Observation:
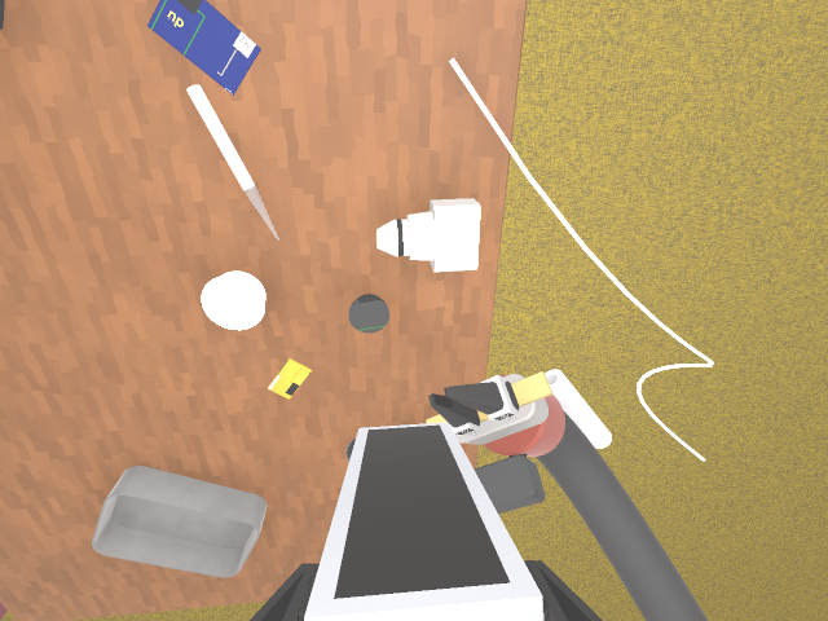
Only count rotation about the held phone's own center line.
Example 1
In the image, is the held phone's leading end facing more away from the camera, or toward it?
away
